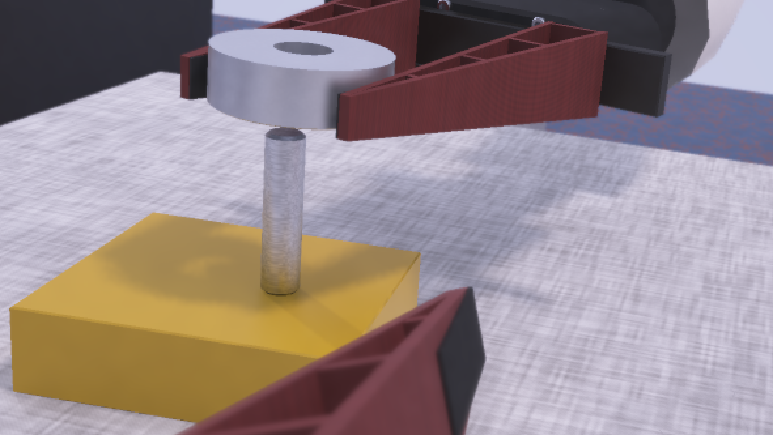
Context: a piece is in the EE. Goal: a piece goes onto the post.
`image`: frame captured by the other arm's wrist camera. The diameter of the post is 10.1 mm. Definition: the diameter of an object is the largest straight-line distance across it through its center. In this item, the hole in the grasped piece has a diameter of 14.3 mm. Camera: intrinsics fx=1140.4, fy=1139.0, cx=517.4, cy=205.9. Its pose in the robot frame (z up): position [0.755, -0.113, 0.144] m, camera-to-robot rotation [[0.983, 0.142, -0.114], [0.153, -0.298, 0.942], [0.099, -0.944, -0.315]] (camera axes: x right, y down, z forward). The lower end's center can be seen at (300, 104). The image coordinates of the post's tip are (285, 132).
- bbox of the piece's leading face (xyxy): [206, 81, 389, 130]
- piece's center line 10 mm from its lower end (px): (302, 64)
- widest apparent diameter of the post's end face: 34 px
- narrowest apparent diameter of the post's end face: 9 px
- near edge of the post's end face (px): (285, 136)
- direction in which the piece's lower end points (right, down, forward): [-0.12, 0.94, 0.32]
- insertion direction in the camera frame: [-0.10, 0.94, 0.32]
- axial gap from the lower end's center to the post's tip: 8 mm
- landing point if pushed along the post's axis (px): (298, 136)
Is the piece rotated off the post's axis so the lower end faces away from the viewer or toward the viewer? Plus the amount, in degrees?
1° away
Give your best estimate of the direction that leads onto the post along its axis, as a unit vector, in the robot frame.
[0.00, 0.00, -1.00]
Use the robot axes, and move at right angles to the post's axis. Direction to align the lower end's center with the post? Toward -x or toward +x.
-x
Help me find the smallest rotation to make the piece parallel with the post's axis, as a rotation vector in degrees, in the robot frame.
[0, -1, 0]
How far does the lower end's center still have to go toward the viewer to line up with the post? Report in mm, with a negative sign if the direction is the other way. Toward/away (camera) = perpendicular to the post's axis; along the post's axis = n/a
-3
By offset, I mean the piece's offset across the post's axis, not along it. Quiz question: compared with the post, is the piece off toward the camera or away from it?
Toward it
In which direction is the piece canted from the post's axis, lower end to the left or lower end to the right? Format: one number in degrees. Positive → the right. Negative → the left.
-1
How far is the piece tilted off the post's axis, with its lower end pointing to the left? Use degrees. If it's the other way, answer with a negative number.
1
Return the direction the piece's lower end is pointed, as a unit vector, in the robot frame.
[-0.02, 0.00, -1.00]
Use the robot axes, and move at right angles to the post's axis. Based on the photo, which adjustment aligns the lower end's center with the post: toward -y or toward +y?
+y
